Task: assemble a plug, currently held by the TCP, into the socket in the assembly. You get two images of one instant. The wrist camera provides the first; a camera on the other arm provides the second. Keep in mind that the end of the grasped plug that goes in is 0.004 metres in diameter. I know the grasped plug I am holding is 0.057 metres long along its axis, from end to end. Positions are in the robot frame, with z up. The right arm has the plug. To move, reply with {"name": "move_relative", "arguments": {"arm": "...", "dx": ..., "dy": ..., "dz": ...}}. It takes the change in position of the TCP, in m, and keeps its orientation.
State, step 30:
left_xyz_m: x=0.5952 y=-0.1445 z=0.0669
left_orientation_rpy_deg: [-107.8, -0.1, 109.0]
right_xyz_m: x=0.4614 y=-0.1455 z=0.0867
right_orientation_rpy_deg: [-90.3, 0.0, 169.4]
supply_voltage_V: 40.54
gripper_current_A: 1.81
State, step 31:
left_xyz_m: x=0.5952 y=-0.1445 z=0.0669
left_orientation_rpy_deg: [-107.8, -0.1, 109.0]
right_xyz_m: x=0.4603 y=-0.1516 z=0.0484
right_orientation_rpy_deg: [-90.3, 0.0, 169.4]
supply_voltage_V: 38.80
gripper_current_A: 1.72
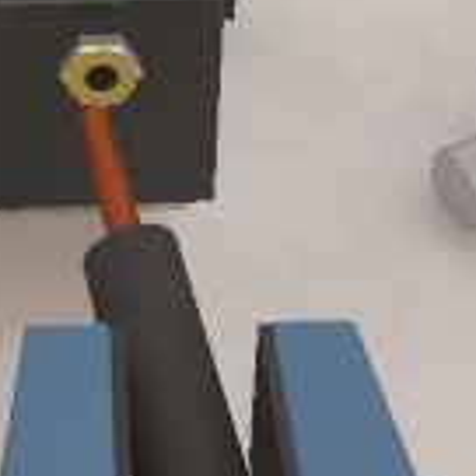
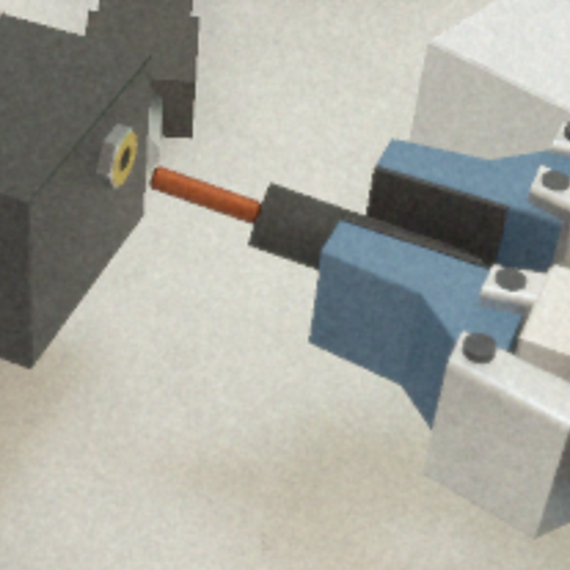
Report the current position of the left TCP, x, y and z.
x=0.5952 y=-0.1445 z=0.0669
